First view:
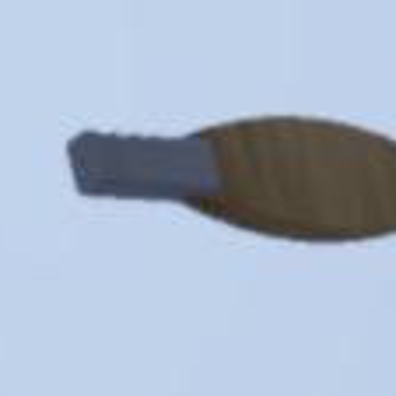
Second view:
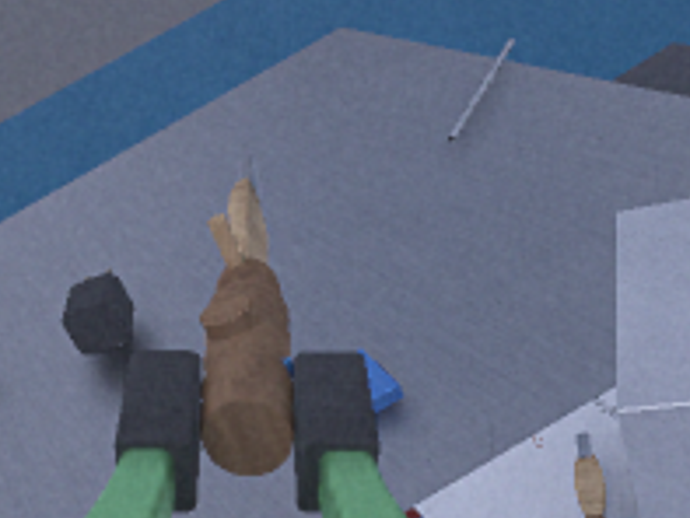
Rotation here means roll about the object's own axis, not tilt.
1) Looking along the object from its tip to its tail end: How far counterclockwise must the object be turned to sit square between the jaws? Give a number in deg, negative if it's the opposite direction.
22
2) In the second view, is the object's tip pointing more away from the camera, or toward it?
away
